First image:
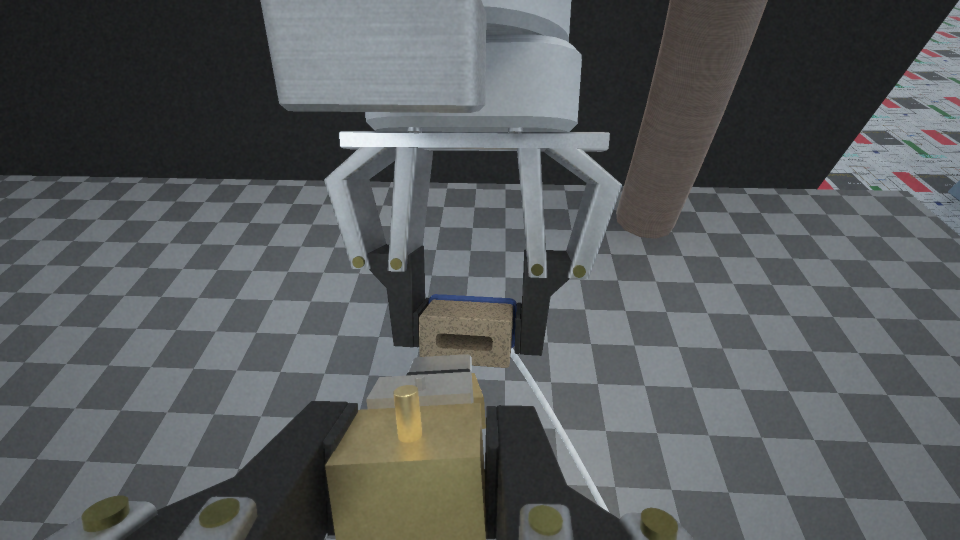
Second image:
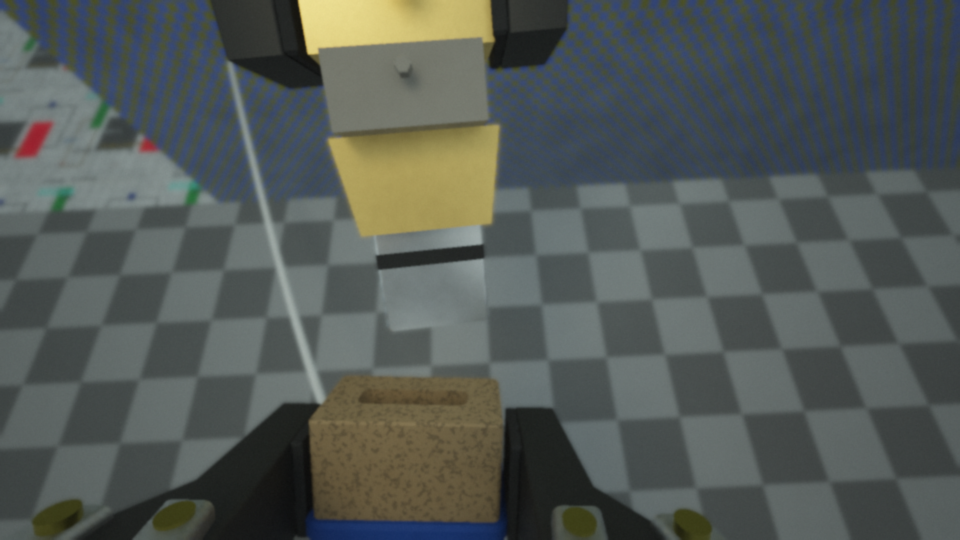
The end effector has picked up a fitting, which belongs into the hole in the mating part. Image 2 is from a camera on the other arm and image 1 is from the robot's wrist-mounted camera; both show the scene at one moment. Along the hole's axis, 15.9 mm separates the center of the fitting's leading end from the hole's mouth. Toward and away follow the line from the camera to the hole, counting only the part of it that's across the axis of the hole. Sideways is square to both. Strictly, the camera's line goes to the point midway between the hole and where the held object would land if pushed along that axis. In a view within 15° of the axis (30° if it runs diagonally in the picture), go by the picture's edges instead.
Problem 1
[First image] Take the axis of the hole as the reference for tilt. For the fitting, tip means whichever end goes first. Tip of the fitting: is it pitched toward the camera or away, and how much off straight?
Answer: Away, 6°
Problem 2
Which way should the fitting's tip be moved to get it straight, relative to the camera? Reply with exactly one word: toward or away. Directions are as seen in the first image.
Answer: toward
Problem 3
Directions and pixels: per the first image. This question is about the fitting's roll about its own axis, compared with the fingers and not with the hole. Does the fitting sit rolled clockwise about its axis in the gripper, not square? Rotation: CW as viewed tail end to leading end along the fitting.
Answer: no
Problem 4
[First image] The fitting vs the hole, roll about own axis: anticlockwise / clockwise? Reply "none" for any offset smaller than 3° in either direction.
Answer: anticlockwise
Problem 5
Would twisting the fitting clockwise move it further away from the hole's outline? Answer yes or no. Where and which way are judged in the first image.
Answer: No
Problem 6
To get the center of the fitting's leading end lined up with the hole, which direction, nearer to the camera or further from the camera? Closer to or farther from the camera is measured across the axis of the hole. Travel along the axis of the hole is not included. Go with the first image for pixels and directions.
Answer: nearer
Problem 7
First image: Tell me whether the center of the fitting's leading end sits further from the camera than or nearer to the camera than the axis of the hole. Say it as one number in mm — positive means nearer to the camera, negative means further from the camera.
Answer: -2.1
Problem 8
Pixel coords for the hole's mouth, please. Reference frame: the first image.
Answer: x=464, y=342
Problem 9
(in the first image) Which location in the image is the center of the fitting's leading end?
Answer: x=442, y=361
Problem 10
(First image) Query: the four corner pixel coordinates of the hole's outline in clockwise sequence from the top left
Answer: x=435, y=333, x=492, y=336, x=492, y=351, x=436, y=347
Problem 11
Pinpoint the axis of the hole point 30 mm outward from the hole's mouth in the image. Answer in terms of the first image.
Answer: x=449, y=382
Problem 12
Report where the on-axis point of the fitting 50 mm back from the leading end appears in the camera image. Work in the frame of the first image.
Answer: x=420, y=451
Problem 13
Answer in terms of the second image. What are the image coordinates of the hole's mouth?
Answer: x=414, y=396
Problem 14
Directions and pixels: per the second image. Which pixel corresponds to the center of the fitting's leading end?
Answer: x=439, y=322
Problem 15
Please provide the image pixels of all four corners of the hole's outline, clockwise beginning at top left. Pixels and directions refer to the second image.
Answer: x=364, y=388, x=468, y=391, x=467, y=405, x=355, y=403
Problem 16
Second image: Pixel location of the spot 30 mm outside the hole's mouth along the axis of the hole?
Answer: x=413, y=251
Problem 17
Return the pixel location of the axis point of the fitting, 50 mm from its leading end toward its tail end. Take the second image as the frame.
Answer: x=405, y=45
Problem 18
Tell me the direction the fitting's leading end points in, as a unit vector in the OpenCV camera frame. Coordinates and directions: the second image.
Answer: [0.09, 0.97, 0.24]
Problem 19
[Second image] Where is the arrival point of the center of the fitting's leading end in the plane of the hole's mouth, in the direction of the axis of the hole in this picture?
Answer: x=438, y=396
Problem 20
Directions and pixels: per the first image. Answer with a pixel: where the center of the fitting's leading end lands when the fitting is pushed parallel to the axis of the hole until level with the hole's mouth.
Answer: x=451, y=342
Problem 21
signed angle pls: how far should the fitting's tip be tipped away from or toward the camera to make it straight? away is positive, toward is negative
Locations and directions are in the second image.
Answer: -3°
